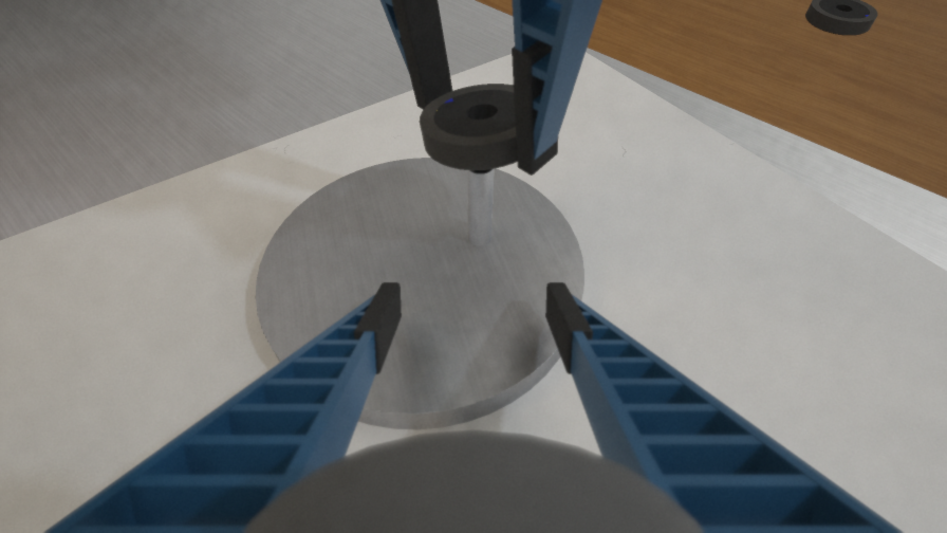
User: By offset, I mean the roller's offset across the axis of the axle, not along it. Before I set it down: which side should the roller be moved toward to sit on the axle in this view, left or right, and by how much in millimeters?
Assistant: Left, 1 millimeter
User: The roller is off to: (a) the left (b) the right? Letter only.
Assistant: b
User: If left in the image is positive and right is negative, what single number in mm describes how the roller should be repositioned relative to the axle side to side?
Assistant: +1 mm
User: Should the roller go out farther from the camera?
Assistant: No
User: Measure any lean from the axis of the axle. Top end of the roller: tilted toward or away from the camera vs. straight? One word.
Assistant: away
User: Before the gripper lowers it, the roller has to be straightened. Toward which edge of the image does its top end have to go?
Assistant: Right
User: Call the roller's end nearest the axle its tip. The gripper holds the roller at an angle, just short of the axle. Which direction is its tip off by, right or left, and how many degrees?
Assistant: Right, 6.6 degrees
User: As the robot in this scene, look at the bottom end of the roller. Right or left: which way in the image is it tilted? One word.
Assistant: right
